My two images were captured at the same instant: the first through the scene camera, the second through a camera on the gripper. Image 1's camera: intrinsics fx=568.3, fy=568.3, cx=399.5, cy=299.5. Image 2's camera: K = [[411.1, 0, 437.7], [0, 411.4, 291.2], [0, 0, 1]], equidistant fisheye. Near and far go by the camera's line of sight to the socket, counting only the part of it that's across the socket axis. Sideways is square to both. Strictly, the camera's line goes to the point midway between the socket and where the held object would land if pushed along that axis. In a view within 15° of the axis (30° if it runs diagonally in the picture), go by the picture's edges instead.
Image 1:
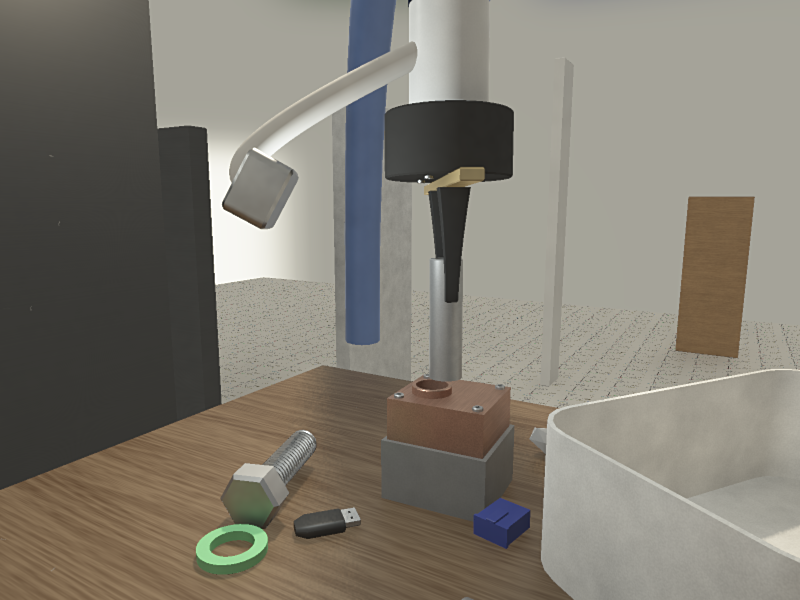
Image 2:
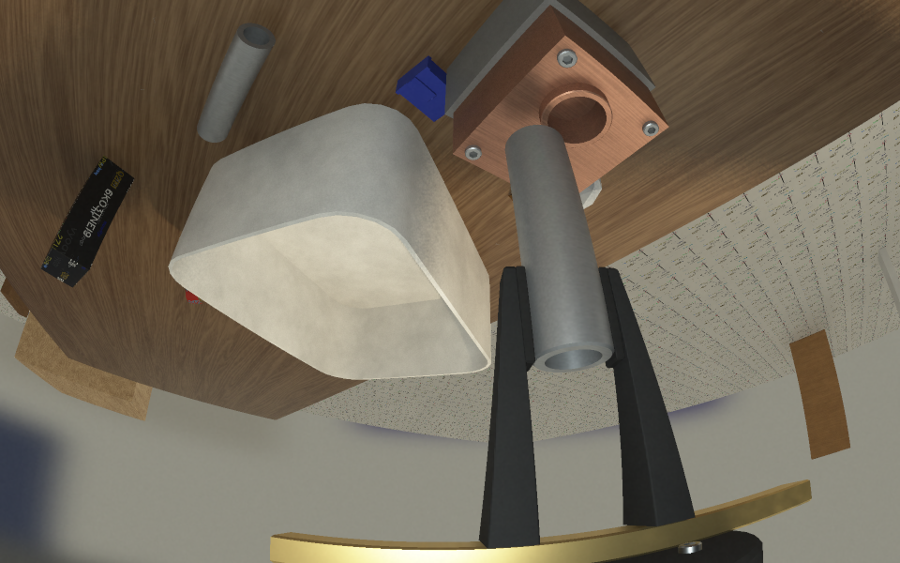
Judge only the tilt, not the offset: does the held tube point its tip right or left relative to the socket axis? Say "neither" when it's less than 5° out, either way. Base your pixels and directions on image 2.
neither
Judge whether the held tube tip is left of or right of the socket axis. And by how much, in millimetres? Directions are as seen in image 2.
Left, 16.0 mm
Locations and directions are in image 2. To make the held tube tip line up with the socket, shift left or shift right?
Right
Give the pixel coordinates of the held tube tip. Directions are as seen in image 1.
(445, 377)
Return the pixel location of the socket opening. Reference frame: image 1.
(432, 384)
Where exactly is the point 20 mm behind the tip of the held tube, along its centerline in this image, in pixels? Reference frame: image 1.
(445, 344)
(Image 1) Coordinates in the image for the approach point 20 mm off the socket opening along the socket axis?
(432, 353)
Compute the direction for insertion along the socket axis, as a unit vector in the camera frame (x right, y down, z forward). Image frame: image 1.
[0.00, 0.99, 0.17]
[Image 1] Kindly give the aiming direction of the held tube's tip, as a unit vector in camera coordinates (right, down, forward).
[0.00, 0.99, 0.13]
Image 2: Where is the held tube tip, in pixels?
(534, 148)
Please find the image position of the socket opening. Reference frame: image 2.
(577, 121)
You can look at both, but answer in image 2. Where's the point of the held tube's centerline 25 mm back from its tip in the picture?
(547, 206)
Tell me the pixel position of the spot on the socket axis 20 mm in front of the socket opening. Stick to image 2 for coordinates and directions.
(589, 161)
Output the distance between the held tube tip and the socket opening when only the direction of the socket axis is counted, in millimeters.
9.4 mm
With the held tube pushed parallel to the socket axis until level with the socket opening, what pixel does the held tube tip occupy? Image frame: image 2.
(531, 130)
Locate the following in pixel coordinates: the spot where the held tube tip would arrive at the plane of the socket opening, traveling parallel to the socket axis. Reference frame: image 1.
(445, 392)
